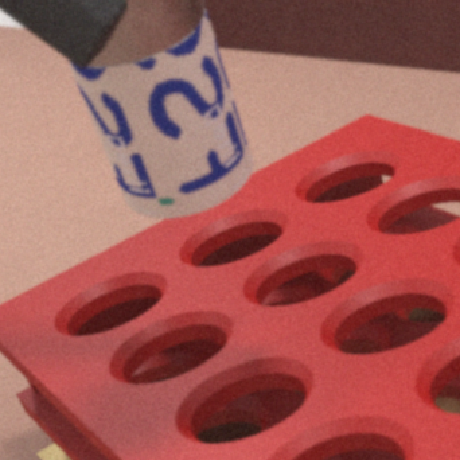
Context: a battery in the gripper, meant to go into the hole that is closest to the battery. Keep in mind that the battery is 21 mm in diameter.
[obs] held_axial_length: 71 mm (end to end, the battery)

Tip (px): [189, 180]
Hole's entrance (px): [244, 398]
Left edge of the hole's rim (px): [186, 421]
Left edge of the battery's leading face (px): [126, 202]
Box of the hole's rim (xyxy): [186, 363, 302, 436]
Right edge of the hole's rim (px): [301, 376]
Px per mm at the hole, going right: 5.8
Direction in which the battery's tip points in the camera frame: [0.19, 0.67, 0.72]
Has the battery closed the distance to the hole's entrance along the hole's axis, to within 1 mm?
No
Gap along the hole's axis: 39.0 mm
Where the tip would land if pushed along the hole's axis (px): [269, 383]
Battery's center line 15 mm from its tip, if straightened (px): [153, 88]
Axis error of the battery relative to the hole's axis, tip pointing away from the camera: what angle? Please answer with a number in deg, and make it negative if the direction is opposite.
11
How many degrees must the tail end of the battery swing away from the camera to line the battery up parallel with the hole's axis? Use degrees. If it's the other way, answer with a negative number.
11
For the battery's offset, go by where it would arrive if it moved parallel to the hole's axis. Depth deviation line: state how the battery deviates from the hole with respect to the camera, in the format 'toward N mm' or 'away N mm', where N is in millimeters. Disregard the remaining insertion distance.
away 1.9 mm
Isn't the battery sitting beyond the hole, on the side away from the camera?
Yes
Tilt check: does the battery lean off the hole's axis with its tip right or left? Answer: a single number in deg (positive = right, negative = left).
-1
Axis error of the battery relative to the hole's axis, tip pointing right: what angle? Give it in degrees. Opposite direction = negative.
-1
